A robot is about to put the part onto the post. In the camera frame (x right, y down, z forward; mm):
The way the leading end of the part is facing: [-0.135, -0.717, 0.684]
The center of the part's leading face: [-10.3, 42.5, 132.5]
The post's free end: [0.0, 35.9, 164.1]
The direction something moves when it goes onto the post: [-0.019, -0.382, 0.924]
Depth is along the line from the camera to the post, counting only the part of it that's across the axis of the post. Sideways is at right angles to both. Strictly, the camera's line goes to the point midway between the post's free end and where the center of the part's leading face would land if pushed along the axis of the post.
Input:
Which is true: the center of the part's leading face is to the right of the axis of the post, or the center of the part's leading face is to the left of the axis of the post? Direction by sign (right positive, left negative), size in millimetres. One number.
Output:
-11.0

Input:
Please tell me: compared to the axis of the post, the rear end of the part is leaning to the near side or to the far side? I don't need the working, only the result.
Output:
far side

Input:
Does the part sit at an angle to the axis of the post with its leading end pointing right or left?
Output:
left

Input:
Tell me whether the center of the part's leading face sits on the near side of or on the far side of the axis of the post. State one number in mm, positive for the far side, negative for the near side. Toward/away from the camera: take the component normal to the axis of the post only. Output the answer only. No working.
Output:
-5.7
